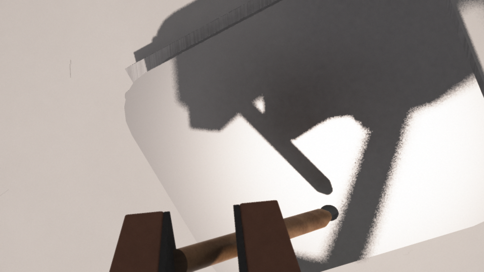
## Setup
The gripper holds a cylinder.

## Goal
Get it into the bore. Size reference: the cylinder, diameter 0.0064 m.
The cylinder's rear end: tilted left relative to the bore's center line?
yes
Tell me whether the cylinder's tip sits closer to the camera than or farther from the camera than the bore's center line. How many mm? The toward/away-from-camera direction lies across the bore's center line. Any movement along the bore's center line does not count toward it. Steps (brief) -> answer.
Tip at (327, 216), bore at (328, 213)
Gap along the axis ≈ 10.4 mm
Pushed straight in, it lands at (329, 200)
Its miss has a component of 12.0 px closer to the camera
Scale that way ≈ 2.48 px/mm
Offset = 12.0 / 2.48 = 4.8 mm
Answer: 4.8 mm closer
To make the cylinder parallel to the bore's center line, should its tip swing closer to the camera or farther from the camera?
closer
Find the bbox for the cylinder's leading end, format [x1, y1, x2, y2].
[322, 210, 331, 221]
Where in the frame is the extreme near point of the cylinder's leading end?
(328, 211)
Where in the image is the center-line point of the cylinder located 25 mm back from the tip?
(279, 230)
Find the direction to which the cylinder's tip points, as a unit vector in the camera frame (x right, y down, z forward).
[0.68, -0.06, 0.73]
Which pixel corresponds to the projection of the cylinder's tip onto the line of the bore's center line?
(327, 228)
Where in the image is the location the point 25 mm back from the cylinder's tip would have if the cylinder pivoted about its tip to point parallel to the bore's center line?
(321, 260)
